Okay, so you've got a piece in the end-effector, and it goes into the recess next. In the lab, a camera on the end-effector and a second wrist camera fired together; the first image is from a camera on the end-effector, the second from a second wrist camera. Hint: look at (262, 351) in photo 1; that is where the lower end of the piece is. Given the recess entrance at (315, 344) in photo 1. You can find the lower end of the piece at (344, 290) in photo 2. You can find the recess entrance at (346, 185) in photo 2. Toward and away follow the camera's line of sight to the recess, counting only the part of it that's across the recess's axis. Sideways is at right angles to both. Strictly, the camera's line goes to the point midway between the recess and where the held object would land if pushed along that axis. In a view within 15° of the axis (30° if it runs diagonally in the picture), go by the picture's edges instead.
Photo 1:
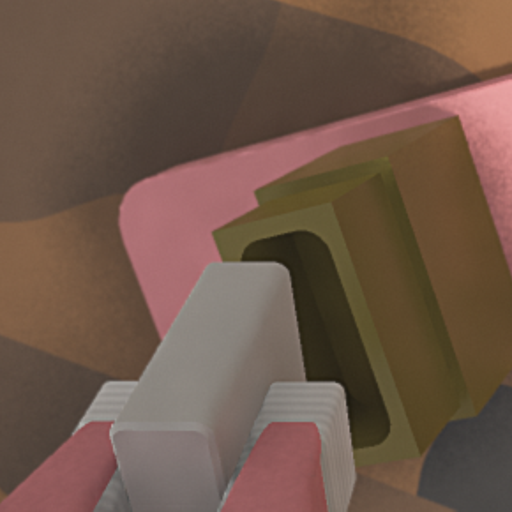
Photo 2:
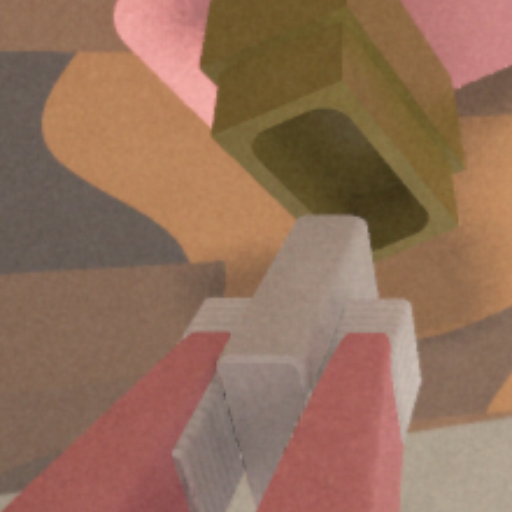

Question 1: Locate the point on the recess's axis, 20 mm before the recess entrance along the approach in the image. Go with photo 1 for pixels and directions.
(224, 420)
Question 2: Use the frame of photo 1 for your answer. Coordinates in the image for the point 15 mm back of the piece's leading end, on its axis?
(220, 446)
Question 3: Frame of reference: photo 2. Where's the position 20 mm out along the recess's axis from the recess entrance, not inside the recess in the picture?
(349, 296)
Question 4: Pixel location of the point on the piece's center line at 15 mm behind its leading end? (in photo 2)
(308, 372)
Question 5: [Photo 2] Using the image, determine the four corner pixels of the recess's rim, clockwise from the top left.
(239, 140), (334, 99), (438, 224), (357, 258)
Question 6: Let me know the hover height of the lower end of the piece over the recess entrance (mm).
14.3
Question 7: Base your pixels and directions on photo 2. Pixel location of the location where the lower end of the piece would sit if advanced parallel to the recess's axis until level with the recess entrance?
(343, 214)
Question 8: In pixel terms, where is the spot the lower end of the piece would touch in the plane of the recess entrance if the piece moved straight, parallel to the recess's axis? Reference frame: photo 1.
(324, 303)
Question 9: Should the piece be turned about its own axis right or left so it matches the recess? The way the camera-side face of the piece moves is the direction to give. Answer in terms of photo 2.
Left
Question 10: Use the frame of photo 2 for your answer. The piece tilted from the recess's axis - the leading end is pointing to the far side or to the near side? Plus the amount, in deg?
11° to the far side
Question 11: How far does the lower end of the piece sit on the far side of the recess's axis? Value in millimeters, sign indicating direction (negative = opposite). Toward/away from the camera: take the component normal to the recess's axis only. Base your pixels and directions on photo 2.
6.4
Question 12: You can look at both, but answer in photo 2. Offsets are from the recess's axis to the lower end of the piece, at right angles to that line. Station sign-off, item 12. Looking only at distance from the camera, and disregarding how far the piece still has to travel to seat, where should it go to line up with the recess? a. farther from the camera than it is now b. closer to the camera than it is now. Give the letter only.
b
